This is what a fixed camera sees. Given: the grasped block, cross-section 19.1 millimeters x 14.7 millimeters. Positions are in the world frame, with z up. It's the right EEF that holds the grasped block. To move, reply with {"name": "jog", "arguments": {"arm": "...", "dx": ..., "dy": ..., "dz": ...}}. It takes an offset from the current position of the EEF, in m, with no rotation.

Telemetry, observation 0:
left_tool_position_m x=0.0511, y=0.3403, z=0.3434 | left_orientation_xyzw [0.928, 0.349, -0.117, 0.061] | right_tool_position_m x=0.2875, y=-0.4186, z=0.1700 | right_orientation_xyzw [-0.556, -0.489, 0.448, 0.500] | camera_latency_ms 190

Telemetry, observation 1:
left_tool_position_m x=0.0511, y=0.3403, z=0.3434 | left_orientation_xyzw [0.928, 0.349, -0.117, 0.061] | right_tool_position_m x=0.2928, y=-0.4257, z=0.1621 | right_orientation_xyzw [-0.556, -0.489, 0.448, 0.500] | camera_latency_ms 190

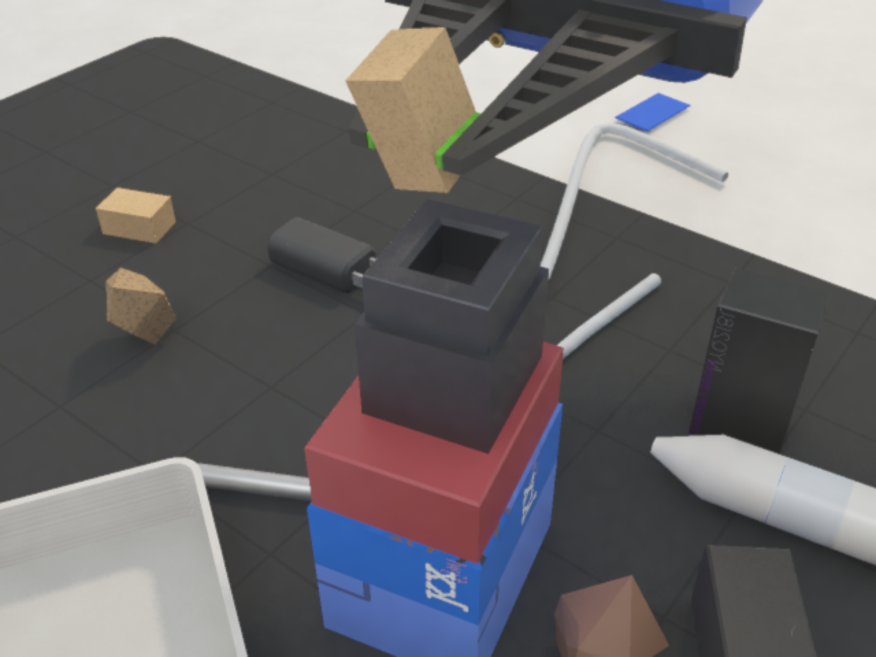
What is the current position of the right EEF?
x=0.2928, y=-0.4257, z=0.1621
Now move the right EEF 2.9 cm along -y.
{"name": "jog", "arguments": {"arm": "right", "dx": 0.0000, "dy": -0.0290, "dz": 0.0000}}
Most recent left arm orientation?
[0.928, 0.349, -0.117, 0.061]
